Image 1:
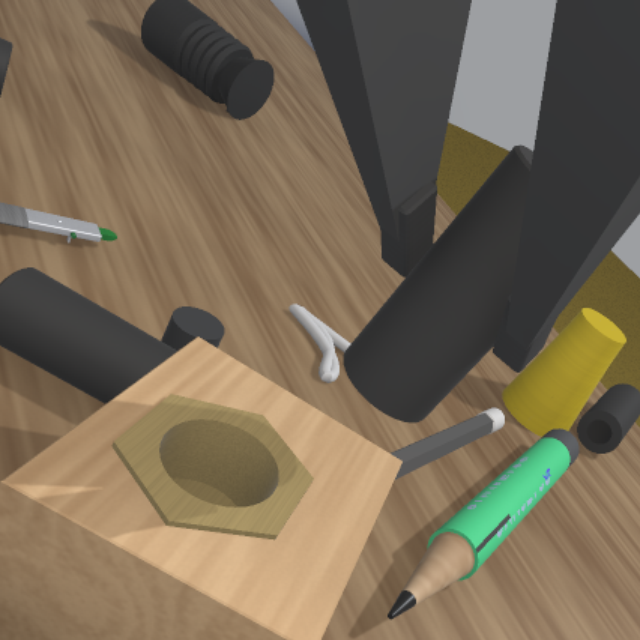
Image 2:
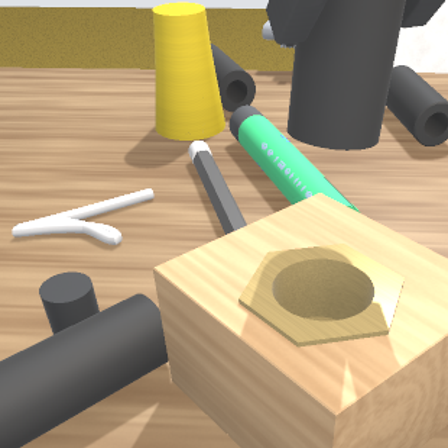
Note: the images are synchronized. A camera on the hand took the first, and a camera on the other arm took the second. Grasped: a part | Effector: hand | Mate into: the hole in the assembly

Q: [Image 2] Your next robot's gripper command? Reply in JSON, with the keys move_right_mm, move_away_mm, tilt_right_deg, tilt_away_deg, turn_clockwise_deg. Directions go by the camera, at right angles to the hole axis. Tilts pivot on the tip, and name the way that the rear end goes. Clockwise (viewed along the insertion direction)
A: {"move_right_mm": 0.1, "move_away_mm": -26.6, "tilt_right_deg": -5, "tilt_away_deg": -6, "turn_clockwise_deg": 0}
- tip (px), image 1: (387, 382)
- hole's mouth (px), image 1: (221, 461)
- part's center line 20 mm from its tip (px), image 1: (445, 316)
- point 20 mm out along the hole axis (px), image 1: (260, 388)
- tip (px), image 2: (332, 134)
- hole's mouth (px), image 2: (323, 287)
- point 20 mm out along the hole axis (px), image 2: (328, 210)
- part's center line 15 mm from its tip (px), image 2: (342, 65)
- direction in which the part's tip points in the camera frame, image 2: [-0.09, 0.80, 0.60]
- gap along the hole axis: 25 mm
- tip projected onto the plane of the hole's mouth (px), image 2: (326, 227)
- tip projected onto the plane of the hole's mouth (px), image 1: (335, 463)
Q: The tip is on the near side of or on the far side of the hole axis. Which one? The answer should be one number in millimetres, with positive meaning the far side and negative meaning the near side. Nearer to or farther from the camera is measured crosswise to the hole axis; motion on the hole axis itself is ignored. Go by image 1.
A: +17
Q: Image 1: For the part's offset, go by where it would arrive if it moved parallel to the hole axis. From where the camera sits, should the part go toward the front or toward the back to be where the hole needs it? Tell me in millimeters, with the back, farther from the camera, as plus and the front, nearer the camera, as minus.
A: -17 mm
